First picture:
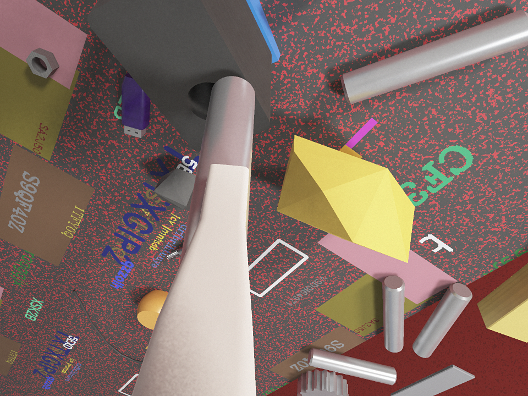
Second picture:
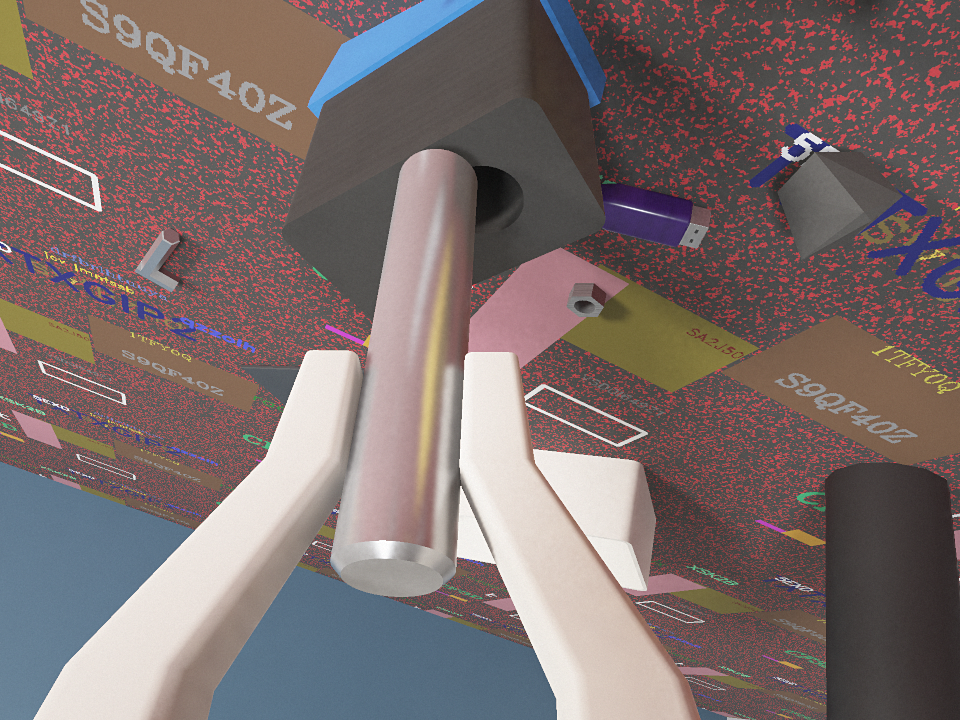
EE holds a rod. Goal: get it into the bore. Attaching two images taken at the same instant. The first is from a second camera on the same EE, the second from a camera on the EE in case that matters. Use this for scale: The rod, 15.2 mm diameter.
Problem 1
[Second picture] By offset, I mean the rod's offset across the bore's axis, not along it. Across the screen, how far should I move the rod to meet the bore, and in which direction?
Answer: 9.0 mm to the right
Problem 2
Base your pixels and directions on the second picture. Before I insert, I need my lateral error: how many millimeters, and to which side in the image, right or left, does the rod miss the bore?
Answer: 9.0 mm, left
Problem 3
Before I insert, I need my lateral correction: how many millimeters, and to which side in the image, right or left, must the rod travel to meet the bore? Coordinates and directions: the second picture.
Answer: 9.0 mm, right
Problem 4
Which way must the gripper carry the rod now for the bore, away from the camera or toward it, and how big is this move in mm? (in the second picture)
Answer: Away from the camera, 7.7 mm.
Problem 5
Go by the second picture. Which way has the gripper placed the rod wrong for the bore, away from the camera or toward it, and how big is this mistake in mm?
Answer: Toward the camera, 7.7 mm.
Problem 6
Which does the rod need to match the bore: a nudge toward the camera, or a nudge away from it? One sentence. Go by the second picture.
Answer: It needs a nudge away from the camera.
